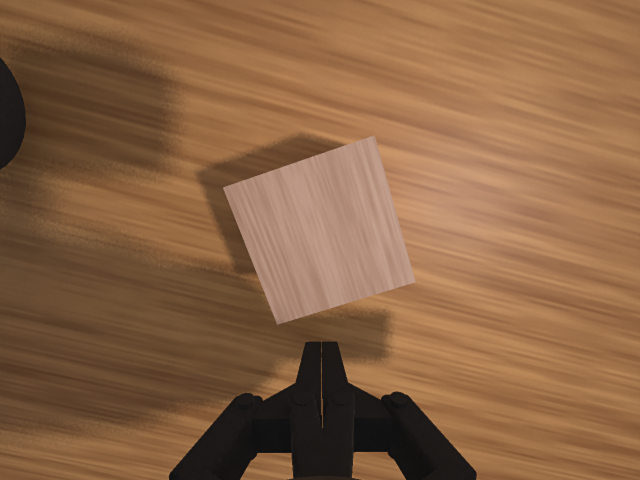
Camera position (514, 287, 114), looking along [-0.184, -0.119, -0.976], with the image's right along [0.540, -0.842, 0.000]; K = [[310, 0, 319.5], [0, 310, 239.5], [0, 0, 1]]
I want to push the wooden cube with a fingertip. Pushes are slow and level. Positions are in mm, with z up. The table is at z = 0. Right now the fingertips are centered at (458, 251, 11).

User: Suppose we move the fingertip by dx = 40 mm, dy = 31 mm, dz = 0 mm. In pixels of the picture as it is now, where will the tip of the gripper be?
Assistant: (308, 219)

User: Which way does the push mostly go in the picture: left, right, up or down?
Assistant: up

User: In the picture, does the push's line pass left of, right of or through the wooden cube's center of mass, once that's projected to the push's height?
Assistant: Left of it

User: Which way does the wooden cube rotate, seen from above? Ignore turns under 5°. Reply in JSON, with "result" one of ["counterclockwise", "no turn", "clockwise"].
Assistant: {"result": "clockwise"}
